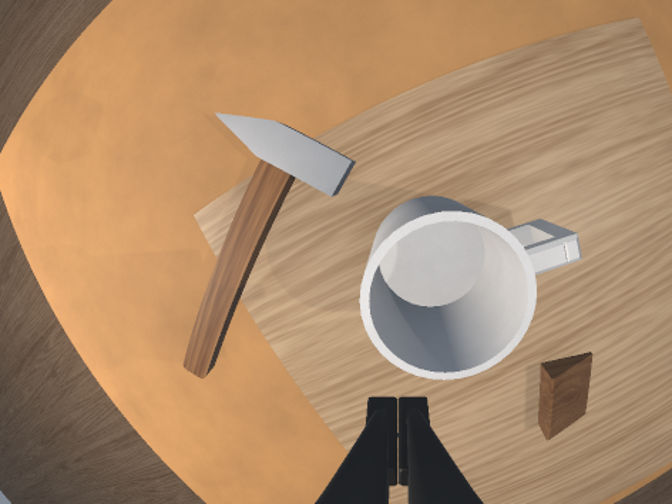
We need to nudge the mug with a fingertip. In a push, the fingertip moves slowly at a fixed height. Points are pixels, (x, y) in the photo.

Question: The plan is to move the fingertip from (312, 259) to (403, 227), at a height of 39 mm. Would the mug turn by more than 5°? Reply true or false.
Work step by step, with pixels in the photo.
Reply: In the photo, it goes mostly right.
The center of mass is at (450, 266).
The push's line passes above the center of mass.
Pushing right, above the center of mass, turns it clockwise.
Answer: true
